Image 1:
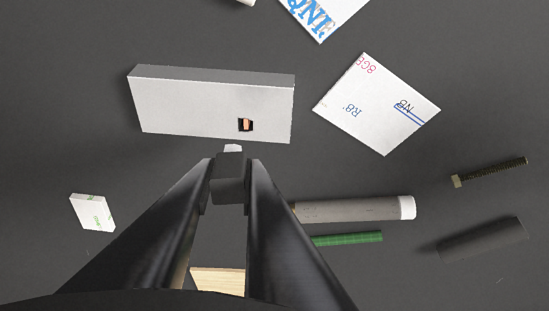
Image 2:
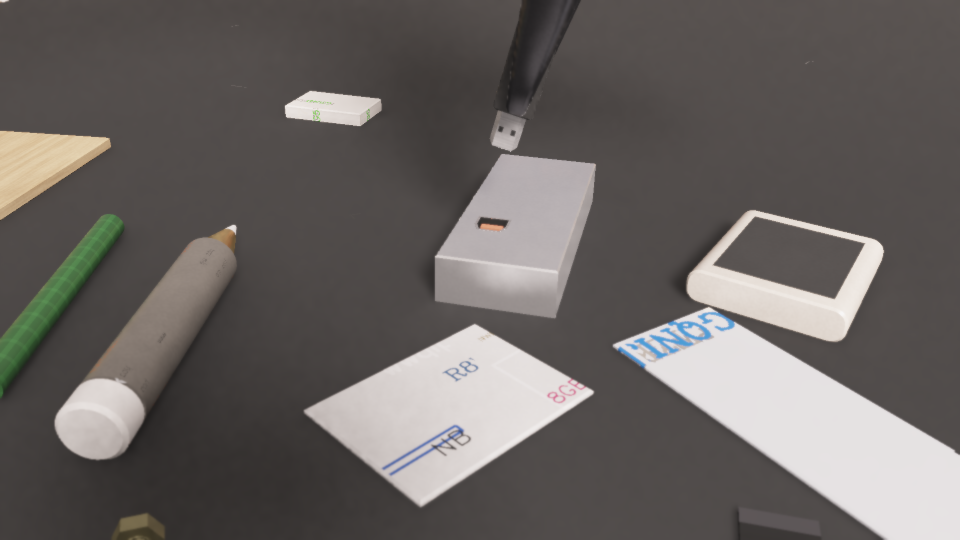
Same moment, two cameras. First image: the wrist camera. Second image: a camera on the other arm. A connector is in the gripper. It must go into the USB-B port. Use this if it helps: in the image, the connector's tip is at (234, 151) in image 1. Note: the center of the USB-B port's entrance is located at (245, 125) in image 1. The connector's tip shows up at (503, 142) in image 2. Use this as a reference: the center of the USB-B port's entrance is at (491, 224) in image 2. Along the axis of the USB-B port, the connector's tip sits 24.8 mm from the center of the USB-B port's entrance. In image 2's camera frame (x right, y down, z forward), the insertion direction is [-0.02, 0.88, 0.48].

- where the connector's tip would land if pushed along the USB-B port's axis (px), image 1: (242, 121)
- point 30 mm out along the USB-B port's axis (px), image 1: (235, 163)
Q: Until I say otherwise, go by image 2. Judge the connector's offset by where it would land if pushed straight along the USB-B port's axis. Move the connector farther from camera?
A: No
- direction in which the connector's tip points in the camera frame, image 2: [-0.25, 0.75, 0.62]
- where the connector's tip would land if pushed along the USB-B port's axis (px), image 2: (500, 223)
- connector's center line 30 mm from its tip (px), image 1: (228, 183)
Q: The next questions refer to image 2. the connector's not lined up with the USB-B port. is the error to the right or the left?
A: to the right
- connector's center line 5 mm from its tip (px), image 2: (508, 127)
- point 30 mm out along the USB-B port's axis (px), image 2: (494, 125)
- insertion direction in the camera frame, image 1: [0.09, -0.65, 0.76]
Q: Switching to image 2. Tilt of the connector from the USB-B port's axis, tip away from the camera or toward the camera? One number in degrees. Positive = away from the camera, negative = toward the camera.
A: 10.4
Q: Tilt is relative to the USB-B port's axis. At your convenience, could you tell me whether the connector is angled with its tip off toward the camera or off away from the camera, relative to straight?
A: Away
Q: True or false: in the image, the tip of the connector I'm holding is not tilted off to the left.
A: False
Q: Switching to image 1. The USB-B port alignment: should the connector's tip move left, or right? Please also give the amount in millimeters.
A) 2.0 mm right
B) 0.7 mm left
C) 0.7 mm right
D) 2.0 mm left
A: A
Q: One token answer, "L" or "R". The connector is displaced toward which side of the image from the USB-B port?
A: L
